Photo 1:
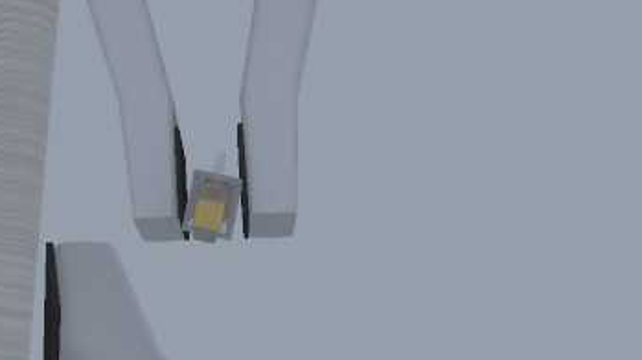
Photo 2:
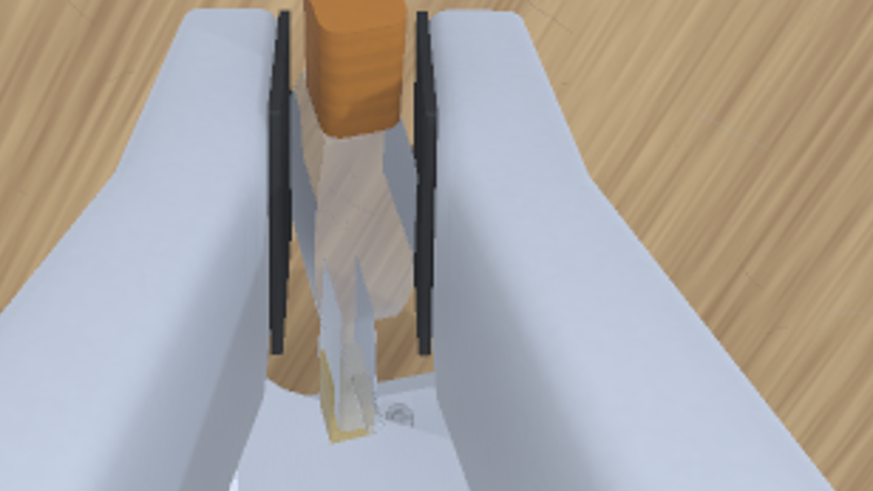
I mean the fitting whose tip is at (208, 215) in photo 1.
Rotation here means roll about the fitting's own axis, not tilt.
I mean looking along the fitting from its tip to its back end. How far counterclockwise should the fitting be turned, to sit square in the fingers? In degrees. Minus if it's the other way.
15
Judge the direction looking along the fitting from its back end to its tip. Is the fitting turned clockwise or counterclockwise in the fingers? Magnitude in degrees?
15° counterclockwise
